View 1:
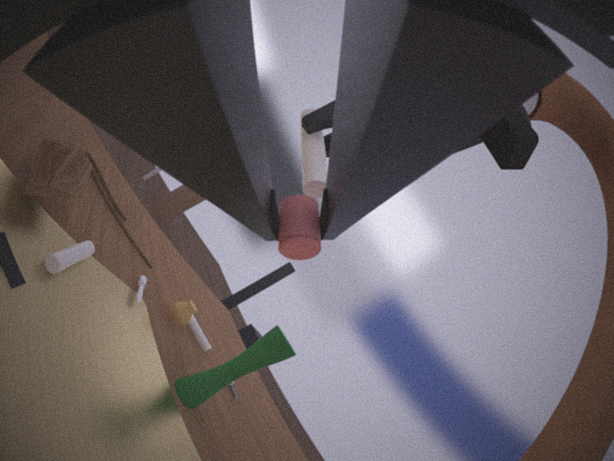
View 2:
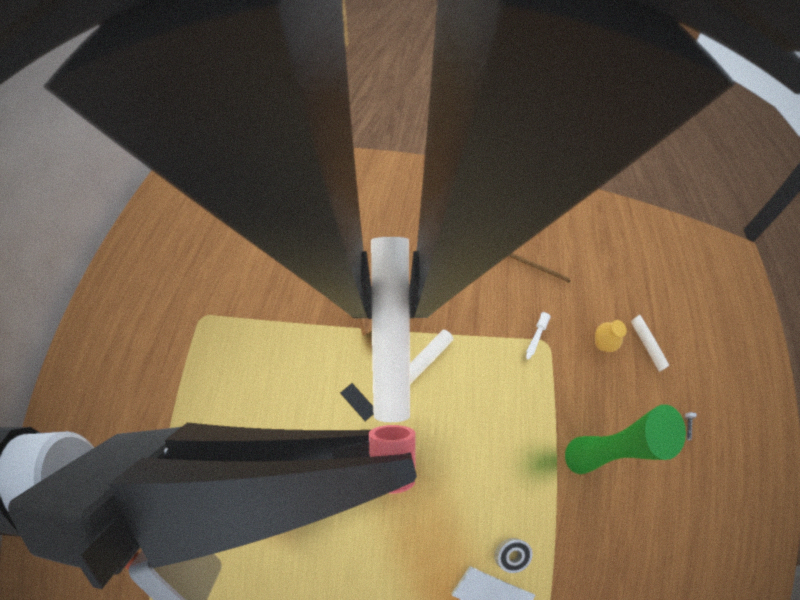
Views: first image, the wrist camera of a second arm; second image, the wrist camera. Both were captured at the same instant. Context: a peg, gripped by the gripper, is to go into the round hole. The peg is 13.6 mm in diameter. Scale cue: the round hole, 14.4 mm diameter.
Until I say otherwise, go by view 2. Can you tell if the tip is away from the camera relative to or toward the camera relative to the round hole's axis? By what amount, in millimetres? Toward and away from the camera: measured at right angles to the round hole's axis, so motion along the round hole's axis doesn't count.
toward, 8.7 mm
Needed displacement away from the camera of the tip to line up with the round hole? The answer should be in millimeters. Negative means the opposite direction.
+8.7
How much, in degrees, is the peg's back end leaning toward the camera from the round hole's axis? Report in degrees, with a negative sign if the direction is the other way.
0
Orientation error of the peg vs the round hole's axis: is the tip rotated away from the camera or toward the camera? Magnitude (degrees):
0 degrees
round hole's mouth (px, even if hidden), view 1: (299, 207)
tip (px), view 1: (316, 189)
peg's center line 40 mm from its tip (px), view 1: (312, 139)
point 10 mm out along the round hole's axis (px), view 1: (299, 191)
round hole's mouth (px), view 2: (392, 433)
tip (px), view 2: (392, 416)
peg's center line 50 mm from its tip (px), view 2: (390, 281)
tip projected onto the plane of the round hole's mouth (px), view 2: (392, 441)
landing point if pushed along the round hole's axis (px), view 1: (317, 206)
